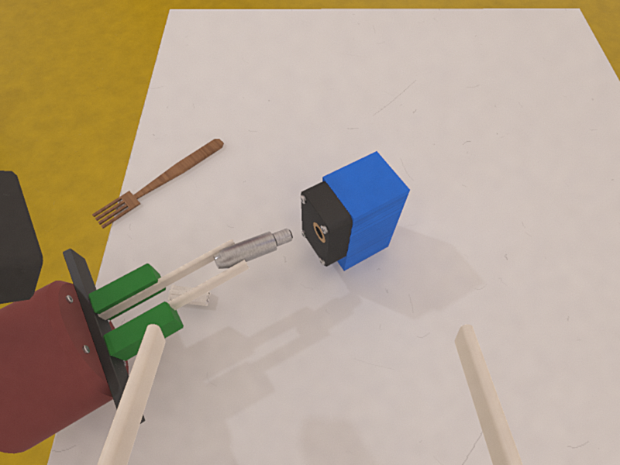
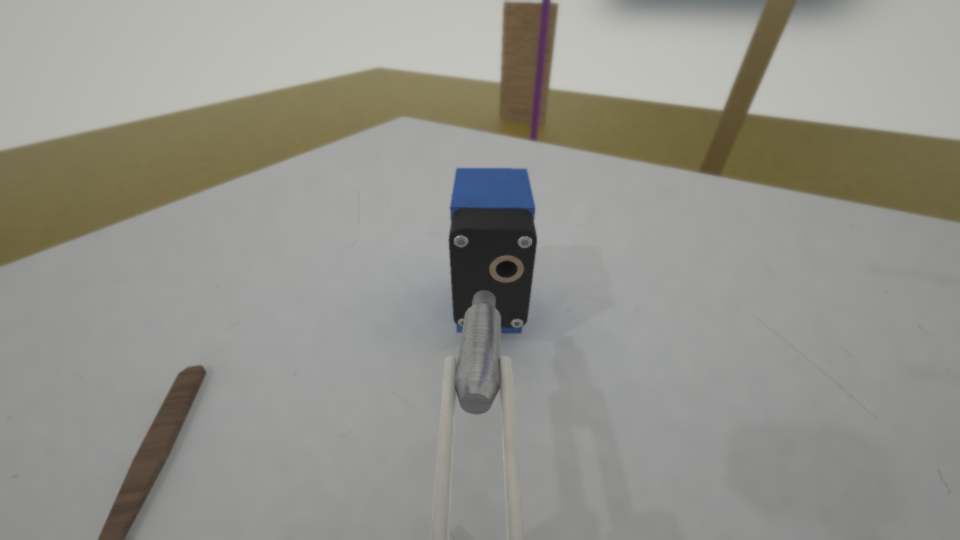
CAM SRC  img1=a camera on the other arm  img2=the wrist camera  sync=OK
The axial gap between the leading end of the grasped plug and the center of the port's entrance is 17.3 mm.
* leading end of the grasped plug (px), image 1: (290, 234)
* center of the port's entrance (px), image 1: (319, 232)
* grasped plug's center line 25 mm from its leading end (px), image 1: (257, 246)
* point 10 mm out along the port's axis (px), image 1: (306, 238)
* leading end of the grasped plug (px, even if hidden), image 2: (484, 297)
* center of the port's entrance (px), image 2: (506, 269)
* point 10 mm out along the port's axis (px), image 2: (507, 283)
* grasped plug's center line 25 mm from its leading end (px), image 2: (481, 337)
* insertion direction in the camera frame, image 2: [0.02, -0.62, 0.78]
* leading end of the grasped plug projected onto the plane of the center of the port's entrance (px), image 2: (484, 272)
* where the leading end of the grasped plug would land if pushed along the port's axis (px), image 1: (311, 223)
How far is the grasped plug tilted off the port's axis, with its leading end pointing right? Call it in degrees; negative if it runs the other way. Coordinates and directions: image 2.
2
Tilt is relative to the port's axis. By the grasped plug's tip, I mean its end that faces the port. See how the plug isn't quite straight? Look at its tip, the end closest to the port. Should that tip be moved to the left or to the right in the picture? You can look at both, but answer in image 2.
Left
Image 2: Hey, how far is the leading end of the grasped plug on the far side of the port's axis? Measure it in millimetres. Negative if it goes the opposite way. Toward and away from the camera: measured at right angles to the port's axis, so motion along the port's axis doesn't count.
1
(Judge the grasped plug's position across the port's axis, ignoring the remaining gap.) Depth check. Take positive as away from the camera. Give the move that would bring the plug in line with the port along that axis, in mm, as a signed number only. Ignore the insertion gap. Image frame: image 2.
-1
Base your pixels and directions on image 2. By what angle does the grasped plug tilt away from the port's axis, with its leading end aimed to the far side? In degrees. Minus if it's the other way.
8
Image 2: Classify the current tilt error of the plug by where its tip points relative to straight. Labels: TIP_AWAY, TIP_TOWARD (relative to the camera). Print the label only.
TIP_AWAY
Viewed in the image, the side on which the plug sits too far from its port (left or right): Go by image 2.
Left
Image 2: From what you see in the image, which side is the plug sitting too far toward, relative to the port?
The left
